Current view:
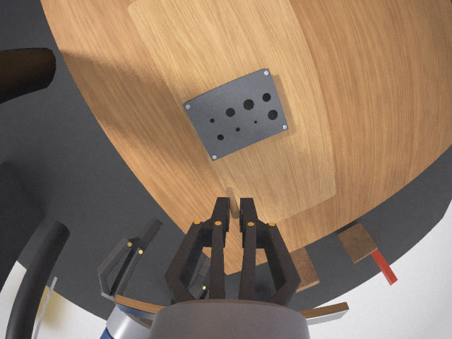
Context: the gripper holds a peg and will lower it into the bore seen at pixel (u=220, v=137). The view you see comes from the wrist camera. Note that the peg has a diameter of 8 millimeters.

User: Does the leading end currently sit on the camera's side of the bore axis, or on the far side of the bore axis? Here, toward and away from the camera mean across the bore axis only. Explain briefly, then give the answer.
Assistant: Leading end at (229, 189), bore at (220, 137)
Gap along the axis ≈ 72.5 mm
Pushed straight in, it lands at (223, 160)
Its miss has a component of 22.8 px away from the camera
Scale that way ≈ 0.67 px/mm
Offset = 22.8 / 0.67 = 34.0 mm
So: far side
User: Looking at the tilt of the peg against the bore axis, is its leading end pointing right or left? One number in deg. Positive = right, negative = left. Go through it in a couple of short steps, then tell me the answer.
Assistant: Leading end at (229, 189)
30 mm back along its center line: (233, 206)
If it were straight, that would be at (232, 208)
The difference has a component of 1.3 px right
At about 1.06 px/mm, that's 1.3 / 1.06 = 1.2 mm
Its rear end leans asin(1.2 / 30) = 2° that way, so its leading end points left
So: -2
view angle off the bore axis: 20 deg
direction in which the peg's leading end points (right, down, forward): [-0.13, -0.44, 0.89]
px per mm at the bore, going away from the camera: 0.7
